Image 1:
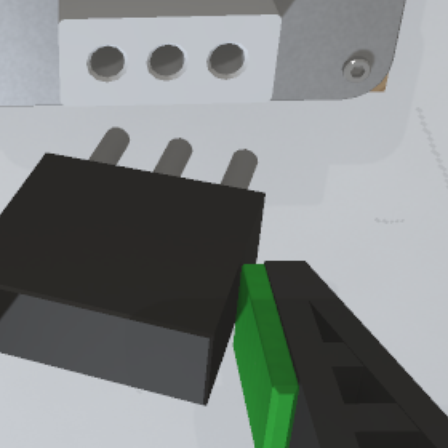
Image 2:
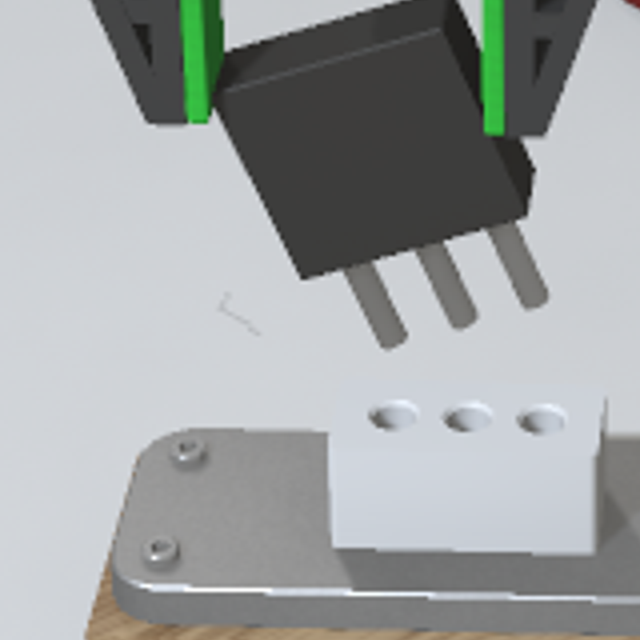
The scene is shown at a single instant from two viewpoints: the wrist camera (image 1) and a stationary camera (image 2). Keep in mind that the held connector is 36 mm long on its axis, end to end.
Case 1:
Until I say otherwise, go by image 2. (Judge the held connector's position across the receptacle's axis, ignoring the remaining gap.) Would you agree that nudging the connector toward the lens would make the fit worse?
Yes
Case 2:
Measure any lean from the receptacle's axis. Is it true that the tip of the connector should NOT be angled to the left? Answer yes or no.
no
